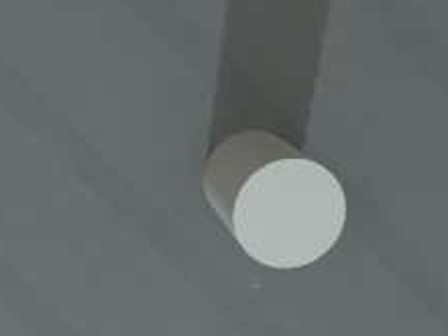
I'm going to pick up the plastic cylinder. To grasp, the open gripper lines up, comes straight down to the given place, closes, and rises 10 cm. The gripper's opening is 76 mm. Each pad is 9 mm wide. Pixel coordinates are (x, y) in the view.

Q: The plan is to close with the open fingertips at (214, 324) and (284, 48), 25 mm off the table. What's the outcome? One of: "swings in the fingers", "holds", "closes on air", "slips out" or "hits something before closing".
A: holds
